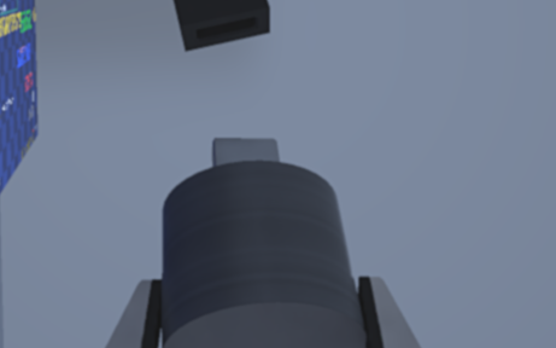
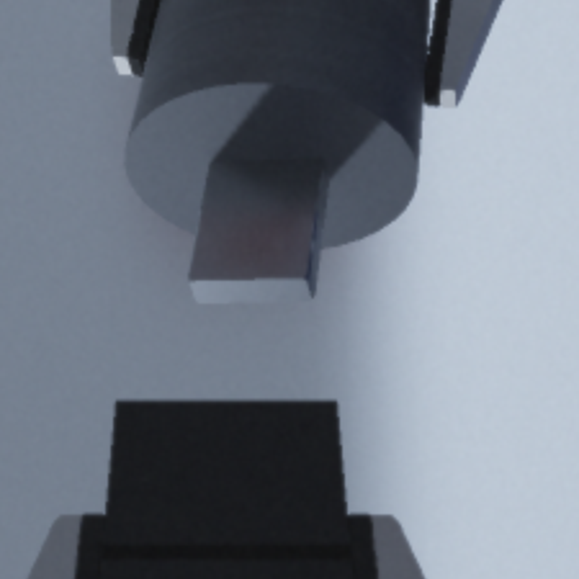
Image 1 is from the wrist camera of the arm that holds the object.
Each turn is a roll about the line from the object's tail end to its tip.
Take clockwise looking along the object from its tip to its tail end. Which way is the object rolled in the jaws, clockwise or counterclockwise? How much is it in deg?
Counterclockwise, 8°
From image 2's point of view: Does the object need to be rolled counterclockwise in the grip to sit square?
No
